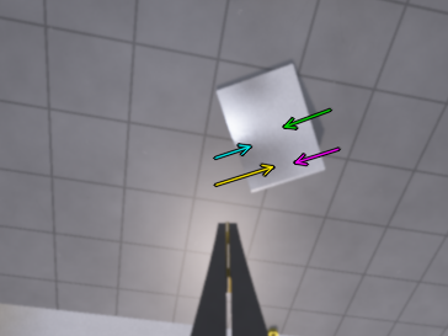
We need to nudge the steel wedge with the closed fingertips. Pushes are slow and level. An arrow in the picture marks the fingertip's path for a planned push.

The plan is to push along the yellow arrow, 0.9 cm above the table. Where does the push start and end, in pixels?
From (215, 185) to (272, 167)

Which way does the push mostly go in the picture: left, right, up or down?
right

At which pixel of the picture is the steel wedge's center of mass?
(274, 140)

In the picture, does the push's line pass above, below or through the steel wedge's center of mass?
Below it

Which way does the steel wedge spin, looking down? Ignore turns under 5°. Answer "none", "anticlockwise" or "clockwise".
anticlockwise
